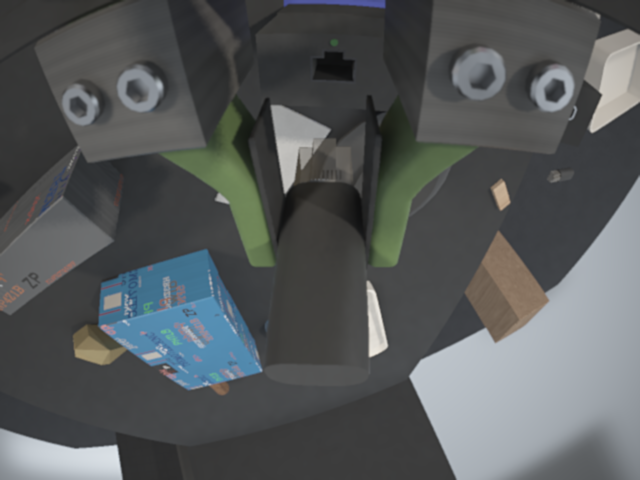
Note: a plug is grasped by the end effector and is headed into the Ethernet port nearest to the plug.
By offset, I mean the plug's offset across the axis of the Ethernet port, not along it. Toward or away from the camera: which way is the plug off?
Away from the camera
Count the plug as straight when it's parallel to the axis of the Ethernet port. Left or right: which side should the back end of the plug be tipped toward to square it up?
Left
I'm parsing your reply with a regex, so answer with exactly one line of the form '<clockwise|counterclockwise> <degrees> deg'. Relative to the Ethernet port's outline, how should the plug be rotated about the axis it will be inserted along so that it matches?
clockwise 3.1 deg
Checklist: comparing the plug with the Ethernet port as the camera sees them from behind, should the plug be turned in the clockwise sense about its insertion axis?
Yes
